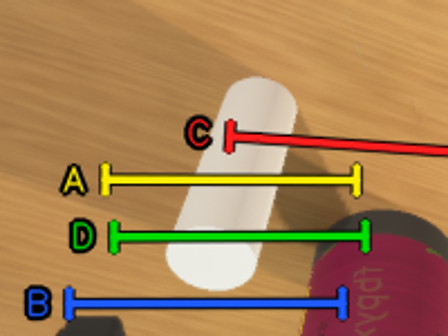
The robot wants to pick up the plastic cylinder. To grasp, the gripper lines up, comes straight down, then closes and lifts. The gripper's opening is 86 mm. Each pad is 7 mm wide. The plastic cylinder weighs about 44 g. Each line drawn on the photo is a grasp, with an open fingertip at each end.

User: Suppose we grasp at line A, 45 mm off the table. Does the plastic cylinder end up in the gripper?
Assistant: Yes
